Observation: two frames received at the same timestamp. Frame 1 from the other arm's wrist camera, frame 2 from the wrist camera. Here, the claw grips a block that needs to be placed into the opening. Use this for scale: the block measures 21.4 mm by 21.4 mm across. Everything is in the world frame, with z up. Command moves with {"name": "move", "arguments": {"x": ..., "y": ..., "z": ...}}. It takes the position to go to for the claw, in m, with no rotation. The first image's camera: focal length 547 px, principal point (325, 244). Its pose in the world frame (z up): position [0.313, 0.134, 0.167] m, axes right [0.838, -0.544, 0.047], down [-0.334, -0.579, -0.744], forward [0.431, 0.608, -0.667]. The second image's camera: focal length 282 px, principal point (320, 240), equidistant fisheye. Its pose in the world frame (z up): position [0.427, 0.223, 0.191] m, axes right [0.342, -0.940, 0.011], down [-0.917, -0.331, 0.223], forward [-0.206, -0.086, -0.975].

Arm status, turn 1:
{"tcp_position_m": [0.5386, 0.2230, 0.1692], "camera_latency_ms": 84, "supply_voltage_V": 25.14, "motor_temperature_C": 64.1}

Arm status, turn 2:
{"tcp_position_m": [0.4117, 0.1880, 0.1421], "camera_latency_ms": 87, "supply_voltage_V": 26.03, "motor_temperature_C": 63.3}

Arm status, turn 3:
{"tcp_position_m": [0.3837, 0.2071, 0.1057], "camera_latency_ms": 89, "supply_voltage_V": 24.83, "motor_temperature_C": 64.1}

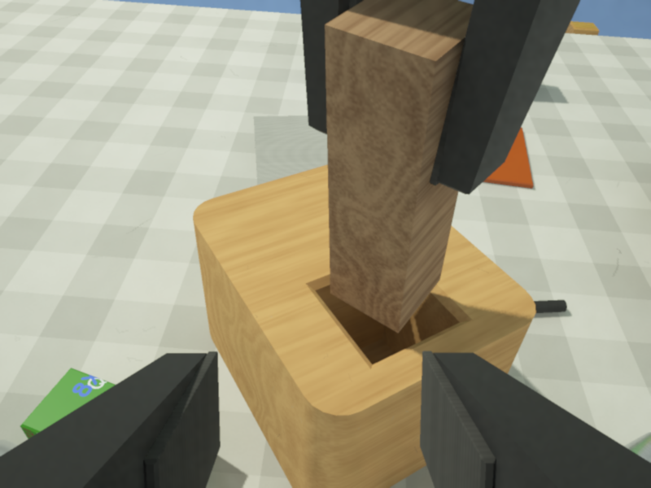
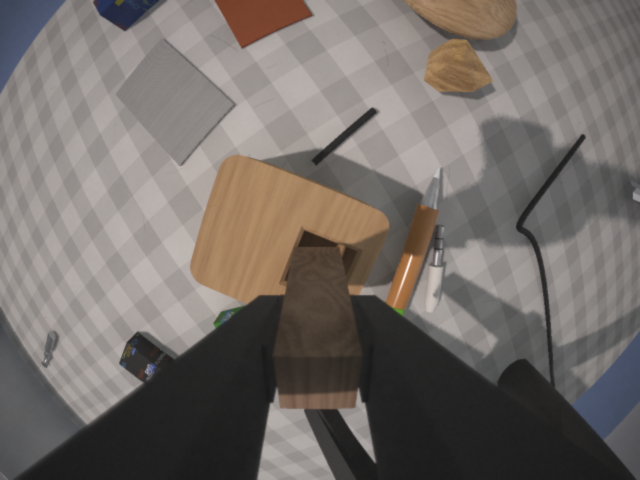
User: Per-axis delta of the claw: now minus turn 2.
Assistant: [-0.0280, 0.0191, -0.0364]
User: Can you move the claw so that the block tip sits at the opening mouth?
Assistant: {"name": "move", "arguments": {"x": 0.3831, "y": 0.2051, "z": 0.1021}}
